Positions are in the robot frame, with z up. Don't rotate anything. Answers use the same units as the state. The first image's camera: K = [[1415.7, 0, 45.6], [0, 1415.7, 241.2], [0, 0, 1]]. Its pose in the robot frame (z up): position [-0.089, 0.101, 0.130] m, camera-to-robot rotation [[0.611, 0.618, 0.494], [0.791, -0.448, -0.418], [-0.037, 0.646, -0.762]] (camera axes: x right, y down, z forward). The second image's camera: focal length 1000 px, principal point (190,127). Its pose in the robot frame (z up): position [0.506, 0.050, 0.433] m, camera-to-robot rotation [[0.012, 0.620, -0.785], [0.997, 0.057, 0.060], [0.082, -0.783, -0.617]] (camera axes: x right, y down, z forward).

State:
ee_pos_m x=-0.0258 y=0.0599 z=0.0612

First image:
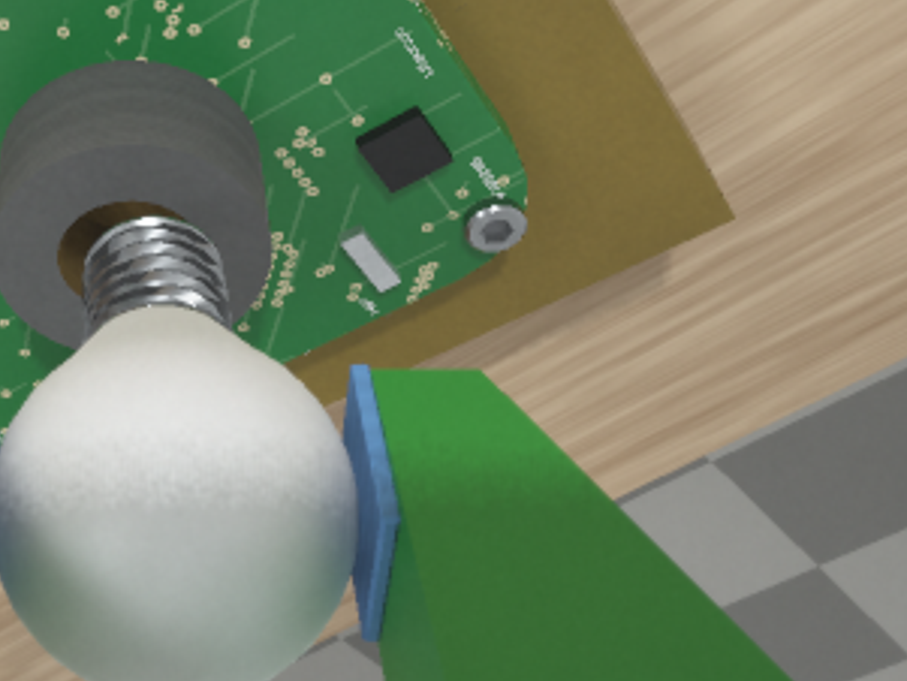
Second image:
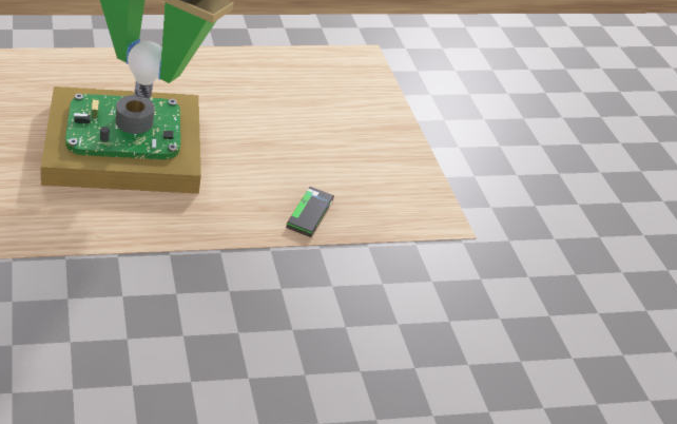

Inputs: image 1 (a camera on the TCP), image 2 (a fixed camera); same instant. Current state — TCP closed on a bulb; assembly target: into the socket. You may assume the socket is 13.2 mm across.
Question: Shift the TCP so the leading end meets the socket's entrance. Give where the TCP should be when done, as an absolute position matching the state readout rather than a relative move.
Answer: x=-0.0226 y=0.0554 z=0.0537
